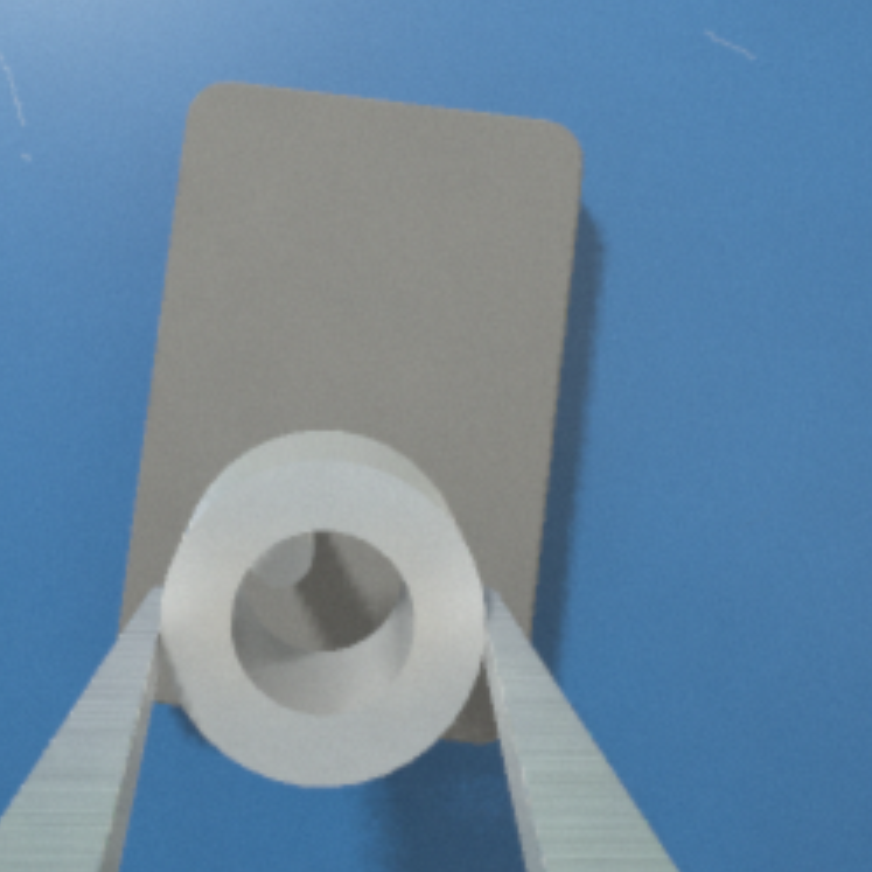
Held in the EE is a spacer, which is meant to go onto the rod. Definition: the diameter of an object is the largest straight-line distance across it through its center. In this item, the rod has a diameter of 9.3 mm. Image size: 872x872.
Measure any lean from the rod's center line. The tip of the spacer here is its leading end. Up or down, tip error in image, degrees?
Up 3°
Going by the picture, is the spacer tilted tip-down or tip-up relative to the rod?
tip-up
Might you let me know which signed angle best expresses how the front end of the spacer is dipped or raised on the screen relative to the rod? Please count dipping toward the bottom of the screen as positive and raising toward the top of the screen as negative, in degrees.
-3°
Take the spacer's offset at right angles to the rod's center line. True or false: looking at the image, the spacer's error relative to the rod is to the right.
True
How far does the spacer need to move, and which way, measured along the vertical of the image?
1.2 mm toward the bottom
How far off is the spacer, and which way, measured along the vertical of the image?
1.2 mm toward the top
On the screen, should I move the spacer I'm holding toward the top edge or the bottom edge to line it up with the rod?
bottom
